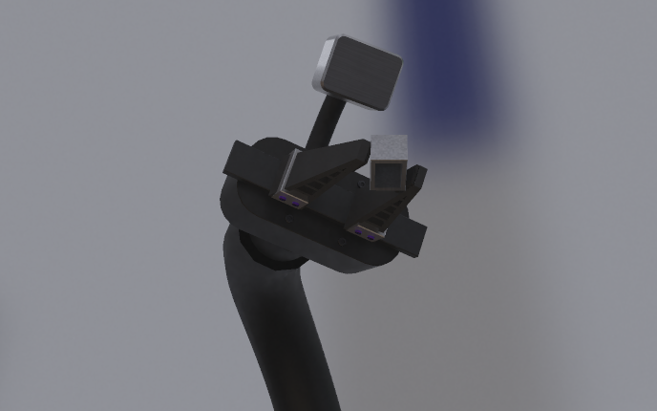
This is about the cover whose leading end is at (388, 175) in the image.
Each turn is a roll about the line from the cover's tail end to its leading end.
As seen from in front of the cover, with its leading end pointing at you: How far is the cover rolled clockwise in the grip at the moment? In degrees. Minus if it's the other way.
-29
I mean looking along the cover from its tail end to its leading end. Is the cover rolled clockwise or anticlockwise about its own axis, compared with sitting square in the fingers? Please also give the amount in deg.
29 degrees clockwise
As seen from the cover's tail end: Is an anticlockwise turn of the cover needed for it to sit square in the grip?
Yes
